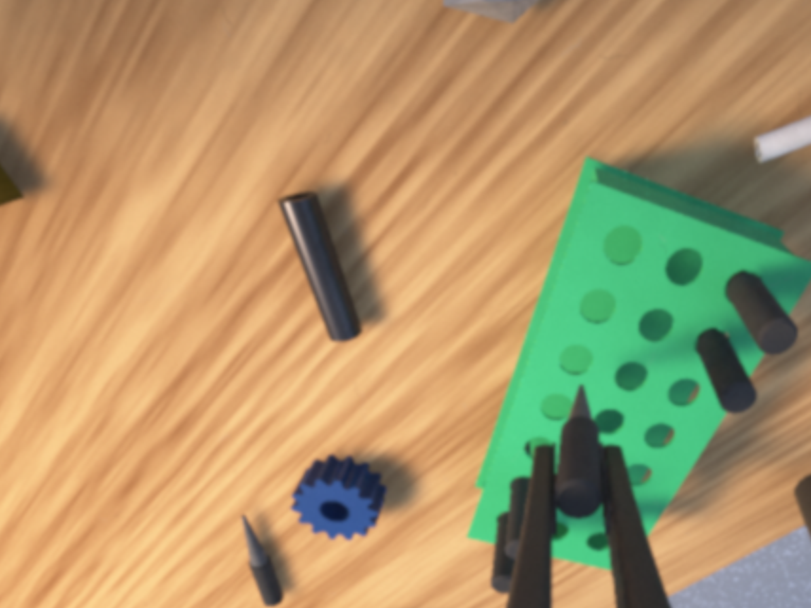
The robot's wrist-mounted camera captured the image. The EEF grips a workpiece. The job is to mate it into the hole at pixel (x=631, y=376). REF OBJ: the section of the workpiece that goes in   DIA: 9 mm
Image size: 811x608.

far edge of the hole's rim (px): (632, 390)
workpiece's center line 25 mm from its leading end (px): (580, 418)
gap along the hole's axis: 11 mm
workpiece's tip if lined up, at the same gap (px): (634, 393)
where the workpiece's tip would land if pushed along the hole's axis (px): (580, 369)

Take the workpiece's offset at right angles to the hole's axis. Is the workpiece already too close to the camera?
Yes

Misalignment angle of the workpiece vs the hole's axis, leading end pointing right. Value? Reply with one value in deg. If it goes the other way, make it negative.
+1

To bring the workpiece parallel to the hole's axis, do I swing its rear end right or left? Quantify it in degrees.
1° right

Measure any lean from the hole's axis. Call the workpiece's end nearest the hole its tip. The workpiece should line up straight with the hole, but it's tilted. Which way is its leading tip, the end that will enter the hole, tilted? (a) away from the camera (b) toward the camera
a

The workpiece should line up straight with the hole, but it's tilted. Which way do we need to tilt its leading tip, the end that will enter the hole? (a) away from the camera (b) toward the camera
b
